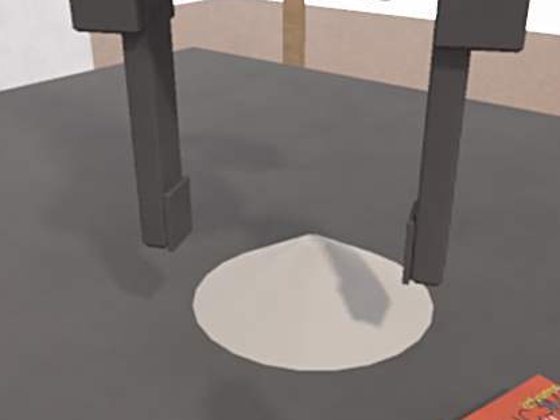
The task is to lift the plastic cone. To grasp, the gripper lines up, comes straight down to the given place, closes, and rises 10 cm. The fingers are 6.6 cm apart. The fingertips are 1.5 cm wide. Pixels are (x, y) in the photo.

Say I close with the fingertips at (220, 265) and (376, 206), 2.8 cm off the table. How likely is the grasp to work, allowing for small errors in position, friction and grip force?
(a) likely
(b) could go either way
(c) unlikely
c
